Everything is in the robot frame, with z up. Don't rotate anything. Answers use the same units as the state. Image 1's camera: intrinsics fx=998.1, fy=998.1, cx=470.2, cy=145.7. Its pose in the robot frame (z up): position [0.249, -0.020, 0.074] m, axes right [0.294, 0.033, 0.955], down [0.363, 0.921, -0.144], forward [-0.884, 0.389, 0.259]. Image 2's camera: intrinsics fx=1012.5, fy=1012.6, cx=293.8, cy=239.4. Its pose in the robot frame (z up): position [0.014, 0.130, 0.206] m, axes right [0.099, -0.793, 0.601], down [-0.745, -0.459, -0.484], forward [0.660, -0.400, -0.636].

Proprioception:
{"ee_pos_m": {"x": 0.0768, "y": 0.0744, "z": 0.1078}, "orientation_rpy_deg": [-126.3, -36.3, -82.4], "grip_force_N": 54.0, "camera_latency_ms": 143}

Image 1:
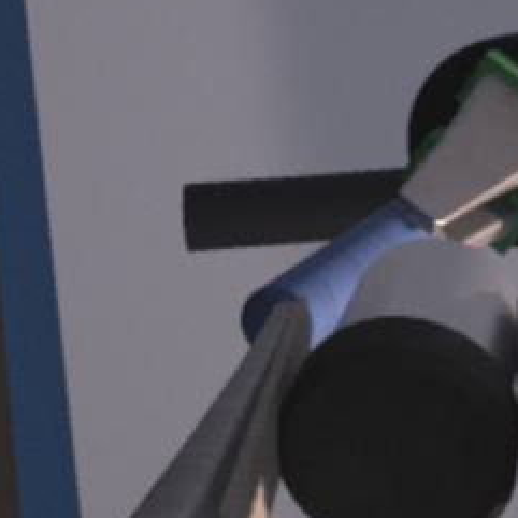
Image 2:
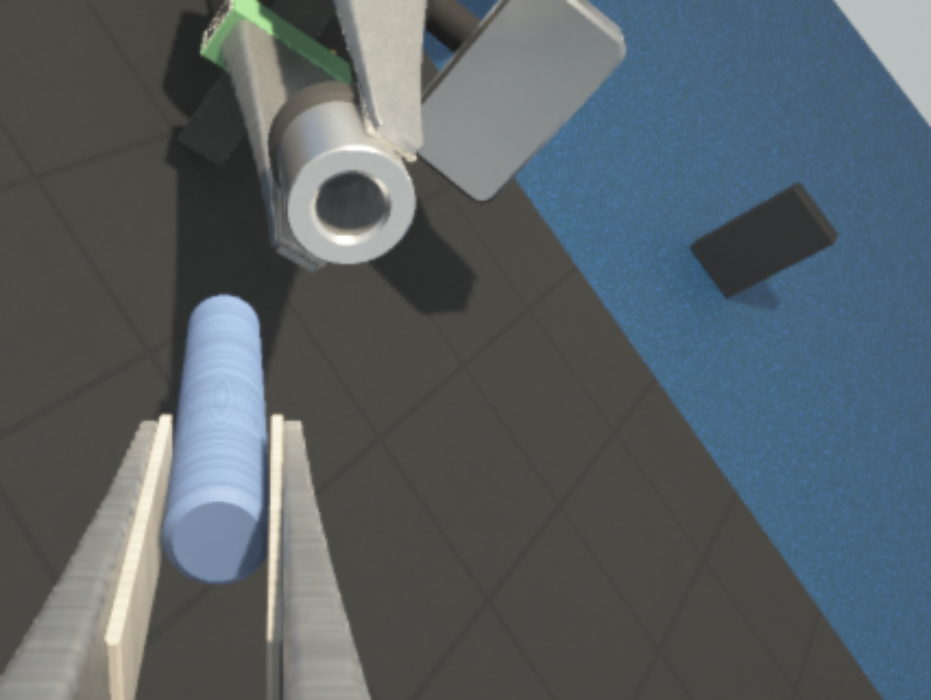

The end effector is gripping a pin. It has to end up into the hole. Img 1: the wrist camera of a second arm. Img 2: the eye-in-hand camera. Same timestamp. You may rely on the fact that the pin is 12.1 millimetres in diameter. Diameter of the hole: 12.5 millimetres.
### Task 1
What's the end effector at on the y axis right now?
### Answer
0.0744 m
